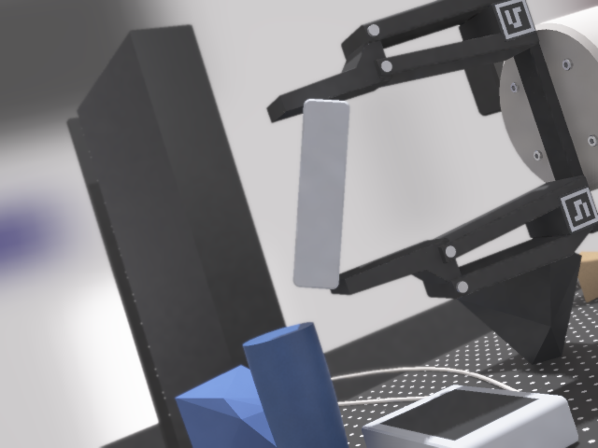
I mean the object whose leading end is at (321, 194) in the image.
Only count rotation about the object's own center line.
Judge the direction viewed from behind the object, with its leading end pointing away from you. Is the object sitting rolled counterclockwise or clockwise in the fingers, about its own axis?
counterclockwise
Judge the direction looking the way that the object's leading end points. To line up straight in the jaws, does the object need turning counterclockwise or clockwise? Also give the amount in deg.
clockwise, 23°
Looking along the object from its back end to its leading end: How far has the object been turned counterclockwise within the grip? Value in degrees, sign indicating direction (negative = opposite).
+23
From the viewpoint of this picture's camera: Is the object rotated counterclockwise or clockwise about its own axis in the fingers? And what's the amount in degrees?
clockwise, 23°
